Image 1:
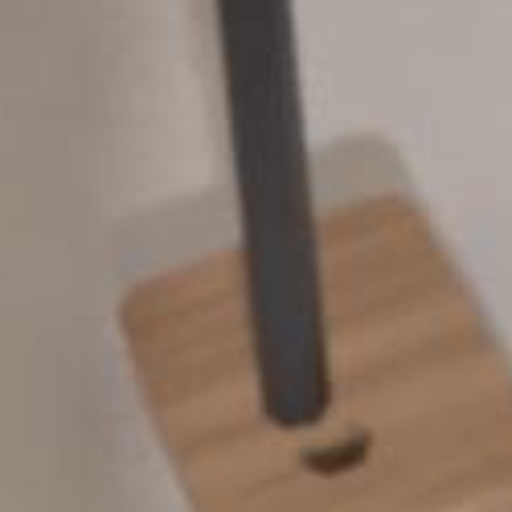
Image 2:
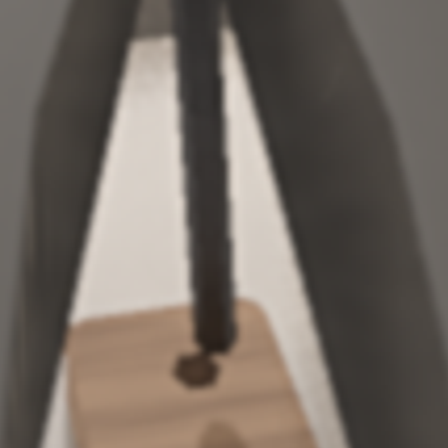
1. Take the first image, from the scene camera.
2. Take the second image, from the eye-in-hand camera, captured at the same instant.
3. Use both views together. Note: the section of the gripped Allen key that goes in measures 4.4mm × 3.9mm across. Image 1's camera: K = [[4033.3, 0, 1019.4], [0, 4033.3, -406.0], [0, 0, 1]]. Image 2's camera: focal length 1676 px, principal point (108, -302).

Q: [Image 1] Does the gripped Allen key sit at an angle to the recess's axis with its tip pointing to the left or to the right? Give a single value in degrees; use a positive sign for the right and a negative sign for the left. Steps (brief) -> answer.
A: Tip at (297, 410)
30 mm back along its center line: (258, 43)
If it were straight, that would be at (216, 60)
The difference has a component of 45.0 px to the right
At about 17.26 px/mm, that's 45.0 / 17.26 = 2.6 mm
Its tail end leans asin(2.6 / 30) = 5° that way, so its tip points to the left
Answer: -5
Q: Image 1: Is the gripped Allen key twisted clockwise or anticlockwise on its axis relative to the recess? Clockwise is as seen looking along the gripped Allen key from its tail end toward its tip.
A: clockwise
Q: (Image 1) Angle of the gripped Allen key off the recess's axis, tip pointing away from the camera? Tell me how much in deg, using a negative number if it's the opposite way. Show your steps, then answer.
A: If it were straight, the gripped Allen key would be seen about 44° from end-on
It's seen about 46° from end-on
Its tail end leans 46 - 44 = 2° further from the camera, so its tip points nearer to the camera
Answer: -2
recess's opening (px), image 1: (334, 446)
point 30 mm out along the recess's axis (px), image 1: (256, 102)
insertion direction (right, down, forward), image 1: [0.06, 0.81, 0.59]
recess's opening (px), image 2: (196, 370)
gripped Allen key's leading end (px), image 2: (215, 342)
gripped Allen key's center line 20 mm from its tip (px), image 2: (206, 185)
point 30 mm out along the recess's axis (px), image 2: (208, 126)
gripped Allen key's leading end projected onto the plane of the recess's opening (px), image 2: (214, 371)
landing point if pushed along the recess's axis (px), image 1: (307, 451)
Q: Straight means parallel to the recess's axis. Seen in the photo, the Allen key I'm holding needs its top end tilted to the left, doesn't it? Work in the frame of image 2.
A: No
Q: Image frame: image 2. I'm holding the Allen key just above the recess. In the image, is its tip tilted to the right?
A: Yes
